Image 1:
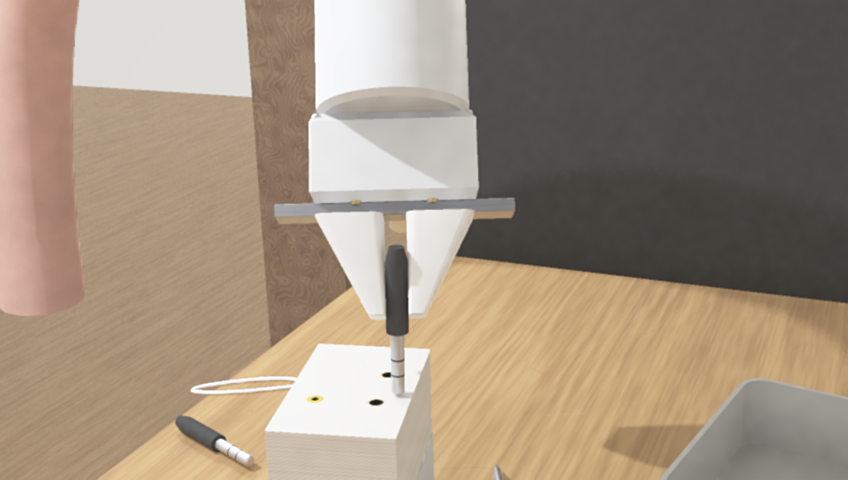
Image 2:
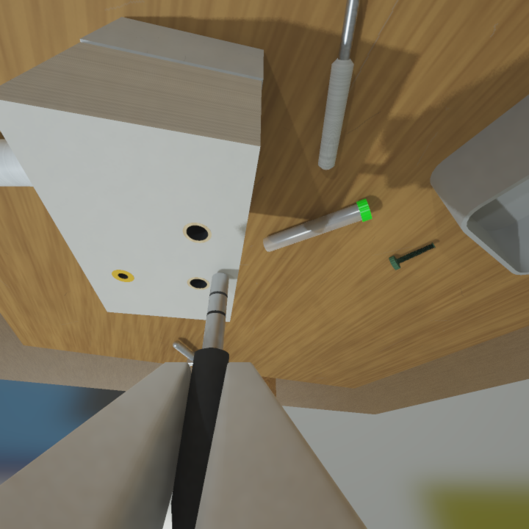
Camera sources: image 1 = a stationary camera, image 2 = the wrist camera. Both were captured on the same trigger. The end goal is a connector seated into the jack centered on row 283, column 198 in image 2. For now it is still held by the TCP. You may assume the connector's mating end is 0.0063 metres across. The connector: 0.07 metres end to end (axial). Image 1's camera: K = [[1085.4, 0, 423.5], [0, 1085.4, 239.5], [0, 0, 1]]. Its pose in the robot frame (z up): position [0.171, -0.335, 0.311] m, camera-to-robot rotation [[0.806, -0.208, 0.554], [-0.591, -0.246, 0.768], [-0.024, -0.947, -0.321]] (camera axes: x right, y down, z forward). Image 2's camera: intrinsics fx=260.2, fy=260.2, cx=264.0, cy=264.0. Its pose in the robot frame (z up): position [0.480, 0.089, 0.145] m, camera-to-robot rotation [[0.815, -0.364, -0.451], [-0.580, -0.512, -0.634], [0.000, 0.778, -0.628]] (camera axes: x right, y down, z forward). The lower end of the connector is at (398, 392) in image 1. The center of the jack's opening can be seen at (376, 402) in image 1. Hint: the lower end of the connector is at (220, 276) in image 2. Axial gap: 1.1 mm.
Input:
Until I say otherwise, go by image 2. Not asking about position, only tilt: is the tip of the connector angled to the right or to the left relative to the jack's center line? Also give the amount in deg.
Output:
left, 1°
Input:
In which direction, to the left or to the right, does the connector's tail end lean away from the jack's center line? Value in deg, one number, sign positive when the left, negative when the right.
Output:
-1
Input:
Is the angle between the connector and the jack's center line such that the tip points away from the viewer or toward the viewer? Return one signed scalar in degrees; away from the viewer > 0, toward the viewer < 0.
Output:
1
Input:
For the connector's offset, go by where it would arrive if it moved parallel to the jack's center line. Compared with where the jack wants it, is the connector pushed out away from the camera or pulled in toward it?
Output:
Pulled in
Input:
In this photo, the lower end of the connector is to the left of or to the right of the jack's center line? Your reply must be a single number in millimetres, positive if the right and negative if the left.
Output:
7.9
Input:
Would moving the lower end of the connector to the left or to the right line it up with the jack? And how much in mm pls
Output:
left, 7.9 mm
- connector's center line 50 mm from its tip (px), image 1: (396, 289)
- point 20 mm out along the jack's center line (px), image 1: (374, 362)
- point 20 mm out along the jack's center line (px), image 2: (189, 330)
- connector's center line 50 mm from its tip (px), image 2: (203, 433)
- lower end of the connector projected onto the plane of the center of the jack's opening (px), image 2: (221, 273)
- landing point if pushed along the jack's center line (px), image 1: (398, 395)
